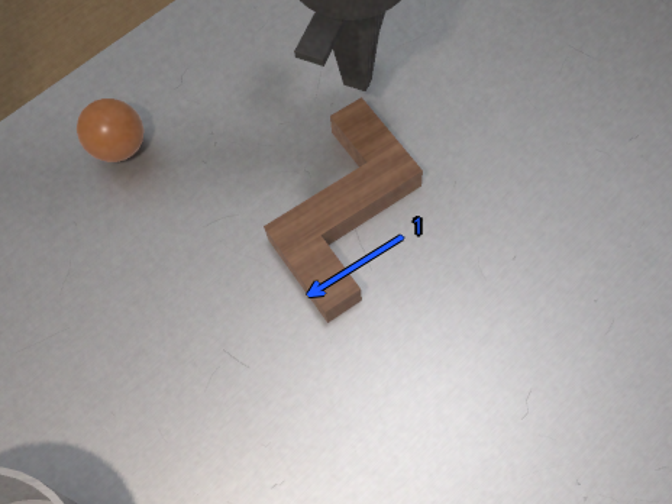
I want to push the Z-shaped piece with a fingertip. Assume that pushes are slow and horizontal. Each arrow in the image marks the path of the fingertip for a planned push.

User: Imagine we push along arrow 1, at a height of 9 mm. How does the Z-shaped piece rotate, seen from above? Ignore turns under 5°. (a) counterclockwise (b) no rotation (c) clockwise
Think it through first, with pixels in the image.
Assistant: The push goes from [401, 237] to [310, 294].
In the image, it goes mostly left.
The center of mass is at [345, 205].
The push's line passes below the center of mass.
Pushing left, below the center of mass, turns it clockwise.
Answer: c
